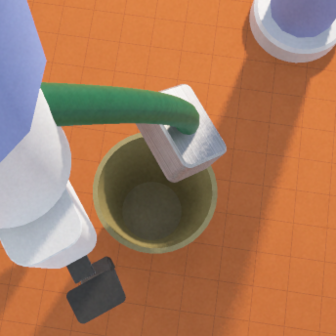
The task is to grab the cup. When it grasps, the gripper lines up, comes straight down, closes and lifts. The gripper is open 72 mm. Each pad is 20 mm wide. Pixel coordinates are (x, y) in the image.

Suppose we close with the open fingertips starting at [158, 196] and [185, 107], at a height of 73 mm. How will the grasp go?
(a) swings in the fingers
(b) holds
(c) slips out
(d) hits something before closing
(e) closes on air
b
